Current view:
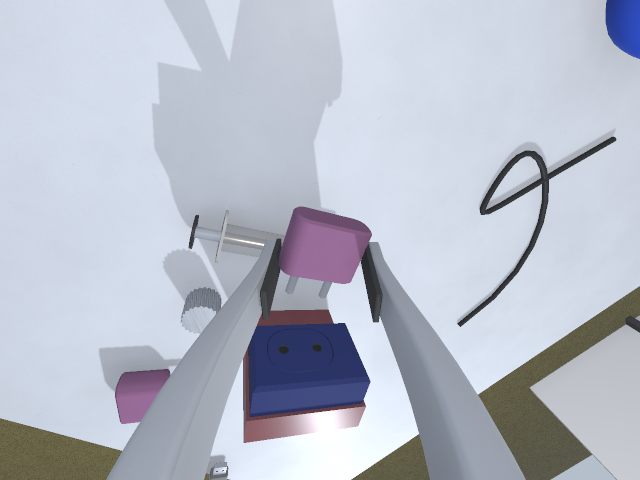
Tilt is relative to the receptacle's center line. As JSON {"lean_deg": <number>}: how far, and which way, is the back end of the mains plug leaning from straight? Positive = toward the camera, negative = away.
{"lean_deg": -2}

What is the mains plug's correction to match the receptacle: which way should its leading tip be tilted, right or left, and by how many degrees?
Right, 8 degrees

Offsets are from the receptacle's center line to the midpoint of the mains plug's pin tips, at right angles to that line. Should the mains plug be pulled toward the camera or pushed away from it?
pulled

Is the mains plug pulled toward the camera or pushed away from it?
pushed

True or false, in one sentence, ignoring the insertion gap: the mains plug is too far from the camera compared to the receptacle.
True, it is too far from the camera.

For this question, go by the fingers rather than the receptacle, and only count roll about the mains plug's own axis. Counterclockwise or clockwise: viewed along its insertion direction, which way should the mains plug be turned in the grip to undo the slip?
It should be turned clockwise in the grip.

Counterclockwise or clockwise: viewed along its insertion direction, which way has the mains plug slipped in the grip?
It has slipped counterclockwise in the grip.

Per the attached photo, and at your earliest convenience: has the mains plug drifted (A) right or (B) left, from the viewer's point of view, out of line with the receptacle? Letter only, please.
B
